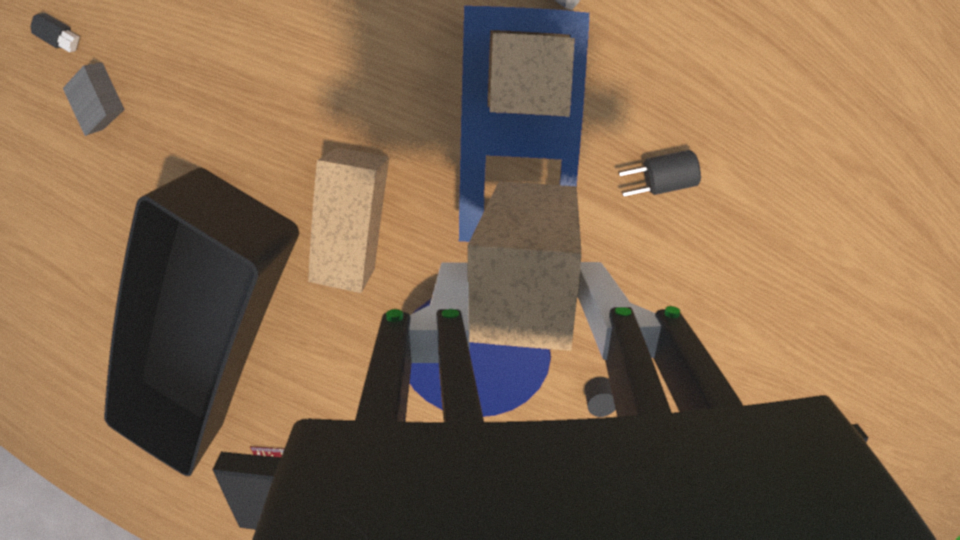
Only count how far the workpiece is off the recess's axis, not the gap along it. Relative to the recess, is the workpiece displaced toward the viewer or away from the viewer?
Away from the viewer
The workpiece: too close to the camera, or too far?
Too far
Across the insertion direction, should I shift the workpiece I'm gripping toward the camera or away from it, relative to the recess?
I should shift it toward the camera.
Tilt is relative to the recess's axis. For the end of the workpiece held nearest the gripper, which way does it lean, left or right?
left
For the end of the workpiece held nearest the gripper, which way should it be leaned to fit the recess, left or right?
right
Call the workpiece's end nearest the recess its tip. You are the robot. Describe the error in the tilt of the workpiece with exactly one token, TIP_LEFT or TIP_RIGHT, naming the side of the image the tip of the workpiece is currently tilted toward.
TIP_RIGHT
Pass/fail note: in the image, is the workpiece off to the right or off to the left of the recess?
Off to the right
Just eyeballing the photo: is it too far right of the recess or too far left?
It's too far right.
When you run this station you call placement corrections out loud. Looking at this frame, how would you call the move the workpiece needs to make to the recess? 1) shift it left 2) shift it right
1
